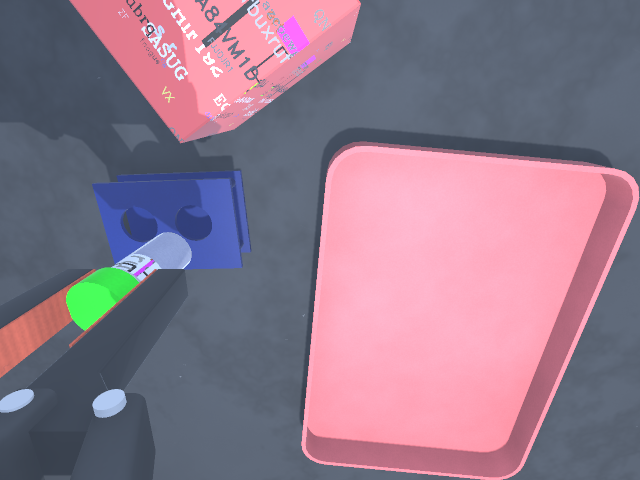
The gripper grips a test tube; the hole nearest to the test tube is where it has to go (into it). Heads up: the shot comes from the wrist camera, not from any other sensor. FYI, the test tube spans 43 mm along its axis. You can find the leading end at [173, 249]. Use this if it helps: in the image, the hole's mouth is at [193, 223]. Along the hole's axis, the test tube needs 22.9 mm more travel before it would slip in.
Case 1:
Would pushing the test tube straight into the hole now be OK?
No. Swing the test tube's tail end 5° right, pivoting on its leading end. Shift the test tube 3.6 mm toward the top of the picture. Then slide it straight in.
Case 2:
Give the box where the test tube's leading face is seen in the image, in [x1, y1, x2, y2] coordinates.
[156, 233, 190, 265]
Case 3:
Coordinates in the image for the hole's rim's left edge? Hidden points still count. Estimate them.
[174, 223]
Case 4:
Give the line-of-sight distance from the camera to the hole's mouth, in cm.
17.1 cm
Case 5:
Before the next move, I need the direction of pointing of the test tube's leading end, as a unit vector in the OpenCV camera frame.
[0.13, -0.39, 0.91]
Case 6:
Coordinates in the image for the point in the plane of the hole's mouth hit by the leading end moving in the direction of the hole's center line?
[194, 230]
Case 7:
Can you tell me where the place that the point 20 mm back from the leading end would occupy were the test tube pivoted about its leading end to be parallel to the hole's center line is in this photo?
[149, 272]
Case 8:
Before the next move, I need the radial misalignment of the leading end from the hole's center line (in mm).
3.6
